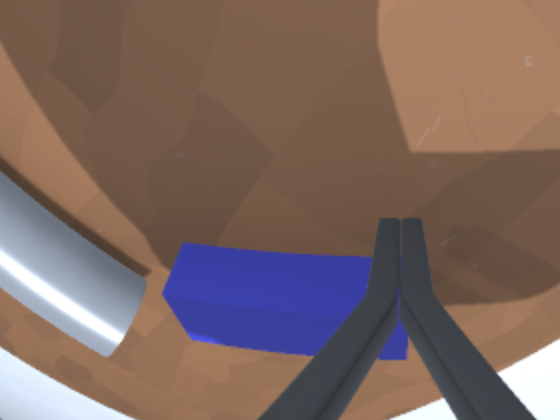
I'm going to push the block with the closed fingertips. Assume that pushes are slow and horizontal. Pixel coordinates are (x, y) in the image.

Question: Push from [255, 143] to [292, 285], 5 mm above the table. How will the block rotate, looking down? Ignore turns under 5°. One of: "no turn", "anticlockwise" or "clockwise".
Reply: no turn
